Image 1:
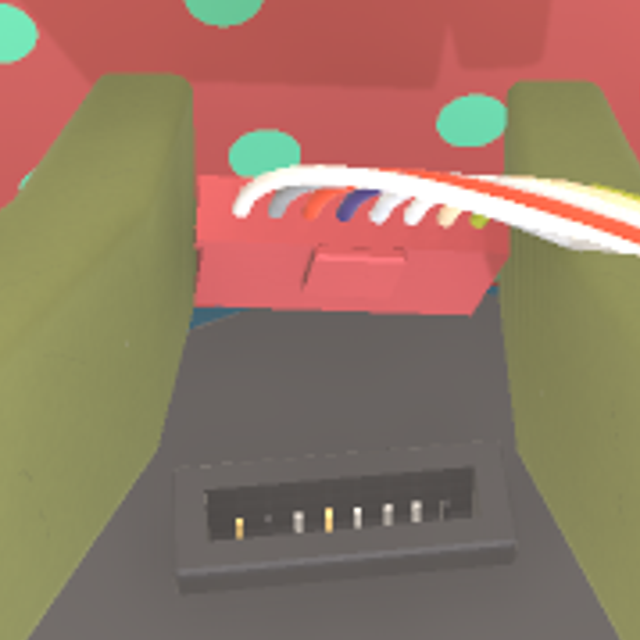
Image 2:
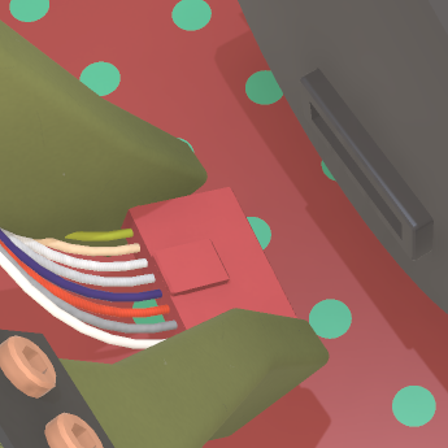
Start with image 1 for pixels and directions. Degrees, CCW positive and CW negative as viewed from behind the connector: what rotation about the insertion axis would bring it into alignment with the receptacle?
4°

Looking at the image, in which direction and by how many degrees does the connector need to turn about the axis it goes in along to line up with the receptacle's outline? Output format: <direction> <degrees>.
counterclockwise 4

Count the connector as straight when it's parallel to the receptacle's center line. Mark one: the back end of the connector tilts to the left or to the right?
right

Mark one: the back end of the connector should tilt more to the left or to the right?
left

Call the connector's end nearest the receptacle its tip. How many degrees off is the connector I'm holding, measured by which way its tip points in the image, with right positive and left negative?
-8°

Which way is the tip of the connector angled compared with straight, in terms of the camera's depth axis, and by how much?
Away from the camera, 23°

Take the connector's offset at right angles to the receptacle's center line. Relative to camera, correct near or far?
Near

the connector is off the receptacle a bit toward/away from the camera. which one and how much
away, 11.7 mm
